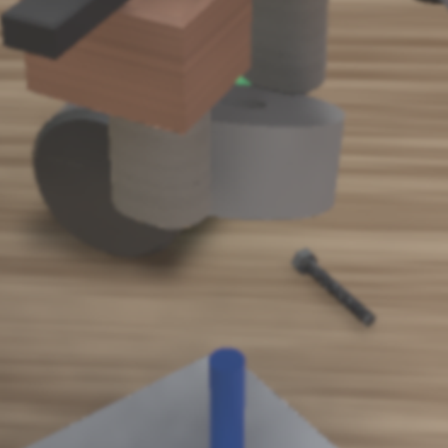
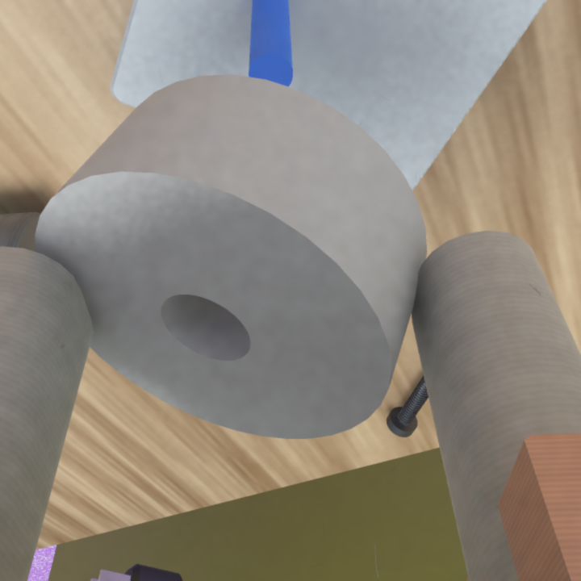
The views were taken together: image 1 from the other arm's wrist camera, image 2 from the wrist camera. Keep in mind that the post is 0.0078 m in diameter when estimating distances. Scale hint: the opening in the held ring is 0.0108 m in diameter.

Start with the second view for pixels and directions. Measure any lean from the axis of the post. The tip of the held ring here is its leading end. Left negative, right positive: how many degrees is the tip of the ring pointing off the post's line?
21°
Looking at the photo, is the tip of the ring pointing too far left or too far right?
It's pointing too far right.
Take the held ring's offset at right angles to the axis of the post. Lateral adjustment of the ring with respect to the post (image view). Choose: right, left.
Right
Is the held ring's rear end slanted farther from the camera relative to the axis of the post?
yes
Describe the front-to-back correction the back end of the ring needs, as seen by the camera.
Leaning toward the camera
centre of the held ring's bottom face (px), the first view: [229, 190]
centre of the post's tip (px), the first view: [226, 359]
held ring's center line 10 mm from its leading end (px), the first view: [234, 141]
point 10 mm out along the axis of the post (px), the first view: [226, 322]
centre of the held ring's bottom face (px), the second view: [263, 225]
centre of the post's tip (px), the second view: [270, 74]
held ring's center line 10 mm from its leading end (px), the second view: [233, 280]
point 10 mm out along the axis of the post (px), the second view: [270, 101]
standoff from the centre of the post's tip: 43 mm
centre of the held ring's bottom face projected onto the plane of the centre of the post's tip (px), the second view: [265, 74]
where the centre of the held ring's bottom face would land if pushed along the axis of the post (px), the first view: [229, 356]
